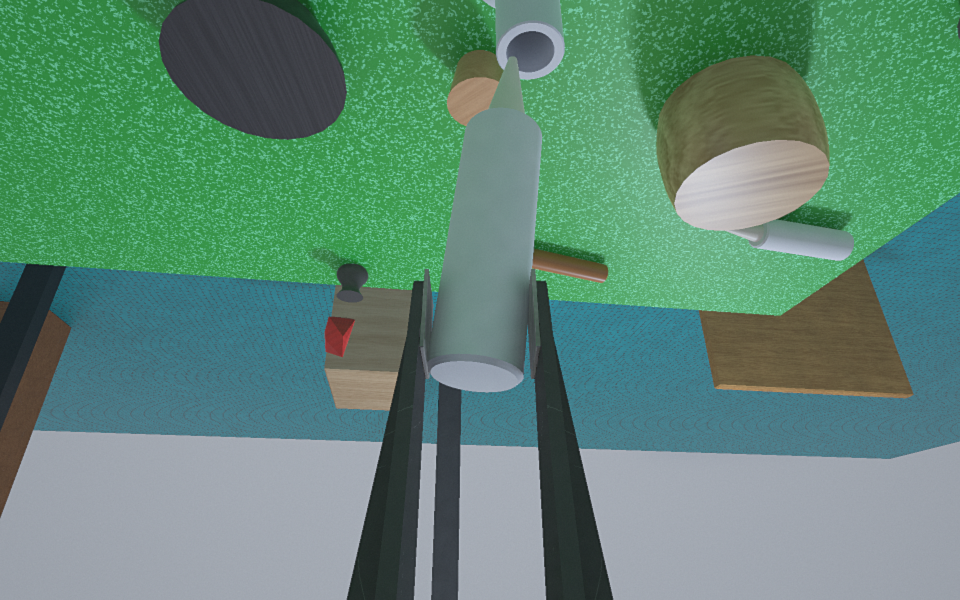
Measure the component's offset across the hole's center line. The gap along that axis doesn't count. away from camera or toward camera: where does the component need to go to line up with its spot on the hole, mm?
away from camera, 2.5 mm
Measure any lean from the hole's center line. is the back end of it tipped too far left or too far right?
left
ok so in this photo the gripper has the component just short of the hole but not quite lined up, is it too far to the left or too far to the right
too far to the left
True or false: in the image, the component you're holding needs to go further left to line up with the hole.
False
